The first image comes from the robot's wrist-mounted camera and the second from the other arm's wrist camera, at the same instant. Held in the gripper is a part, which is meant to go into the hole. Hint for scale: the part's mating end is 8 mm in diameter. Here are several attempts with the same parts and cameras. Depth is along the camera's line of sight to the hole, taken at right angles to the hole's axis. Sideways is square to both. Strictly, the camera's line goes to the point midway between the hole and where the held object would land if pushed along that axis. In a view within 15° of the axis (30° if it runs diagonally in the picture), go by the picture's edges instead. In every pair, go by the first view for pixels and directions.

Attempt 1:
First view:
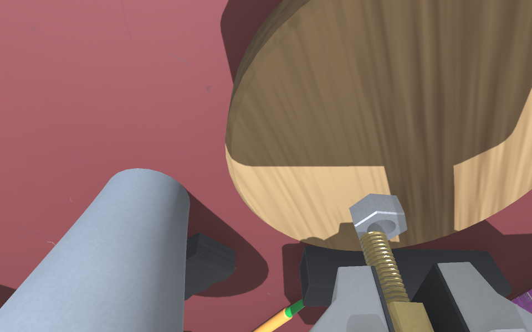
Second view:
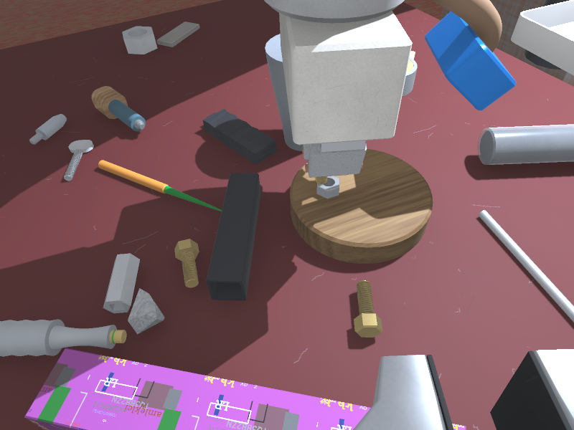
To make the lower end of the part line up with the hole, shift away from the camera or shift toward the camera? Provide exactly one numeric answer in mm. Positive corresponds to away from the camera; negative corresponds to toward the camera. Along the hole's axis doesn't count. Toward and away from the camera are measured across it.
-3

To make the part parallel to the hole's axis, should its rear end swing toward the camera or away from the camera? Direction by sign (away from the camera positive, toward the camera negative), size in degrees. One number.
0

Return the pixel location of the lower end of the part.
[372, 237]

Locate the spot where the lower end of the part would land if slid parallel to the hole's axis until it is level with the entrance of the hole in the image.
[372, 237]

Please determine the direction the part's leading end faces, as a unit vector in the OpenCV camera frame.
[-0.01, -0.67, 0.75]

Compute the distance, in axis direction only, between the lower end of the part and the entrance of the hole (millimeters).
0 mm

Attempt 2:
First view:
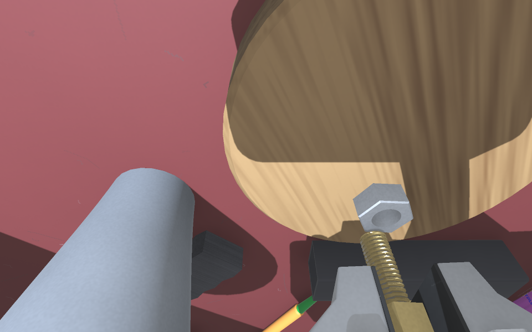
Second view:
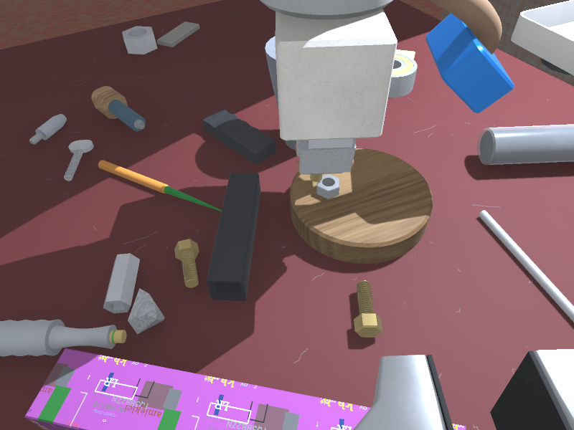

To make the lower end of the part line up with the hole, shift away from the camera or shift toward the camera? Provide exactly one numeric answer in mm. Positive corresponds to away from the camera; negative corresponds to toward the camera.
-6

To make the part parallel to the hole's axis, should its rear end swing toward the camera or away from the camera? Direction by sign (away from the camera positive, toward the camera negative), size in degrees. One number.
0

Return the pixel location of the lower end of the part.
[372, 237]

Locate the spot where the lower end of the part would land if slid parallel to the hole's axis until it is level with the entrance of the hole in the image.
[371, 234]

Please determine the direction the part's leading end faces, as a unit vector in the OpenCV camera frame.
[-0.01, -0.67, 0.74]

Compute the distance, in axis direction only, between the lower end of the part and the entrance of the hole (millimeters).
1 mm

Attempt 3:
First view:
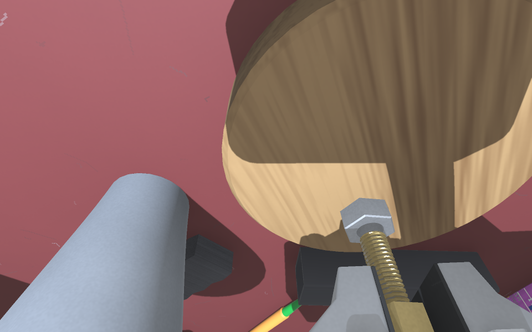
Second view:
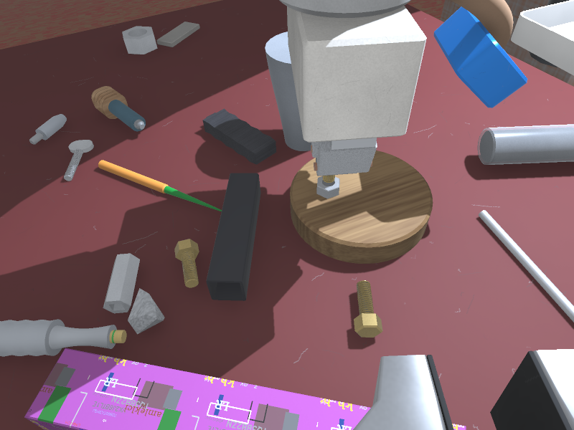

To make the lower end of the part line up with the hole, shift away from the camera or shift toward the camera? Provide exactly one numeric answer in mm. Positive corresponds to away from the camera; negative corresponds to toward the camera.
0

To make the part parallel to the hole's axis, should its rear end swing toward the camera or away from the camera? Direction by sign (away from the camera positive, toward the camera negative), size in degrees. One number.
0

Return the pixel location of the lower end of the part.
[372, 237]

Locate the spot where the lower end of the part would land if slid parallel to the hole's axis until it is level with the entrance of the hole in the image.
[370, 230]

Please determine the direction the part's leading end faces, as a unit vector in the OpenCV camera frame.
[-0.01, -0.66, 0.75]

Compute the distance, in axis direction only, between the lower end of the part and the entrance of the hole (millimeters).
3 mm

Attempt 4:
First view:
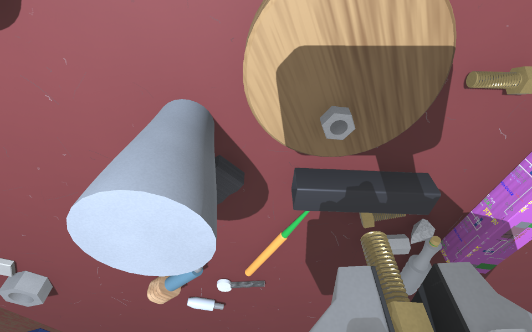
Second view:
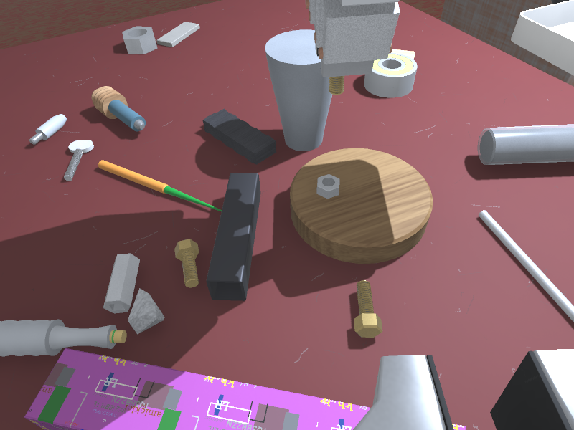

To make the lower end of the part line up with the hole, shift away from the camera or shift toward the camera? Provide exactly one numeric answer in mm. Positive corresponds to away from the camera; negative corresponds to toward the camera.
+2

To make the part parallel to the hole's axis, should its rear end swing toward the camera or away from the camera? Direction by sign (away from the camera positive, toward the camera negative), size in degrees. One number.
0

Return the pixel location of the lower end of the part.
[373, 238]

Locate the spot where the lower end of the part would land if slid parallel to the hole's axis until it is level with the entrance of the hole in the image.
[335, 124]

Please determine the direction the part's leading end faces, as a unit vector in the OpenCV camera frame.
[0.00, -0.66, 0.75]

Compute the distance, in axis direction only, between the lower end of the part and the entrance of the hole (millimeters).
63 mm

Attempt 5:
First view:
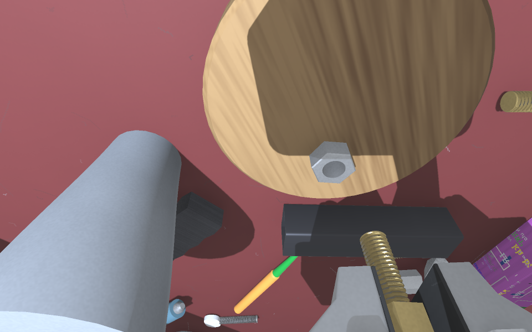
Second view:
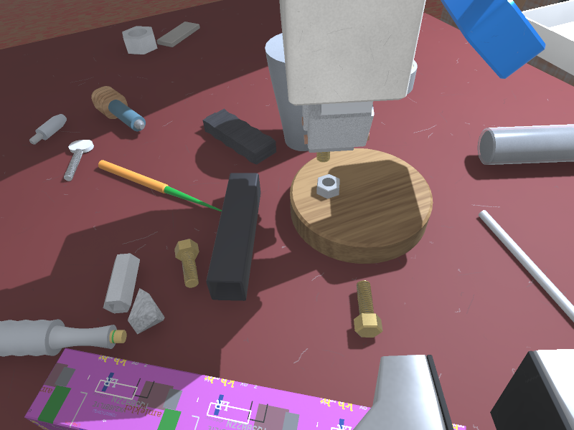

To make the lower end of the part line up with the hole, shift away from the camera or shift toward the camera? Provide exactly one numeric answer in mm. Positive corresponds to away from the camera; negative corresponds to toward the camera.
-7

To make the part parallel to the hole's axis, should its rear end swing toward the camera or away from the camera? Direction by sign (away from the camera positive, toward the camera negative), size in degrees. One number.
0

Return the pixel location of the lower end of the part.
[372, 237]

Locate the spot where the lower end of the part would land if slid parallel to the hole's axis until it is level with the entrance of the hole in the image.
[353, 178]

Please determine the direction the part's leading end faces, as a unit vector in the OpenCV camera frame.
[-0.01, -0.67, 0.75]

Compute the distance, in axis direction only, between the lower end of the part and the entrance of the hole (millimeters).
26 mm
